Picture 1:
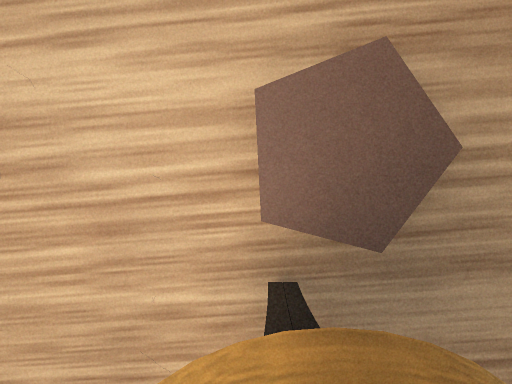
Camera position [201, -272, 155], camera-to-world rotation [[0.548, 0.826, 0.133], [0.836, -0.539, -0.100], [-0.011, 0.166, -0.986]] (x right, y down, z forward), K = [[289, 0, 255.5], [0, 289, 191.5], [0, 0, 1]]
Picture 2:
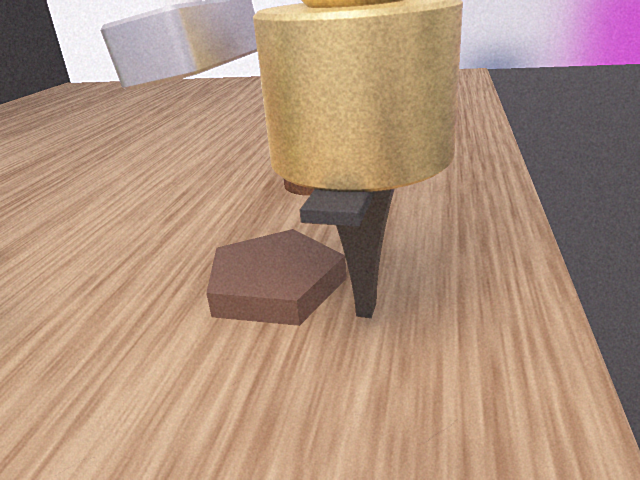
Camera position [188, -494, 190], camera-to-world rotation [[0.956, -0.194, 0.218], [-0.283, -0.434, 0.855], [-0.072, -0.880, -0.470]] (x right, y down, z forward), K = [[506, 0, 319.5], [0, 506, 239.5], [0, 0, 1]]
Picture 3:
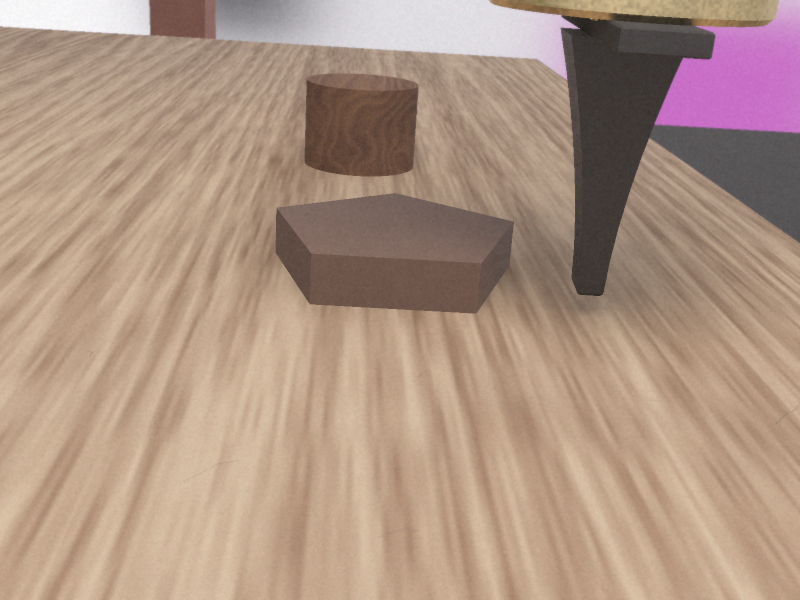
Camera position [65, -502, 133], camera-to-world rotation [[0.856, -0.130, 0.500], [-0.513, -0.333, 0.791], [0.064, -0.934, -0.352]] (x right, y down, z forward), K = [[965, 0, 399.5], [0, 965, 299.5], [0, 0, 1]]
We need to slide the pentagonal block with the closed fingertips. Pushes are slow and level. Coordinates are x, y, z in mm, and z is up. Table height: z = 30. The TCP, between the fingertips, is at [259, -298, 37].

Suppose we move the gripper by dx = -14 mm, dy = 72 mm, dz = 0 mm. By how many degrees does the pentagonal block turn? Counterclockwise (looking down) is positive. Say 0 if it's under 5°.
43
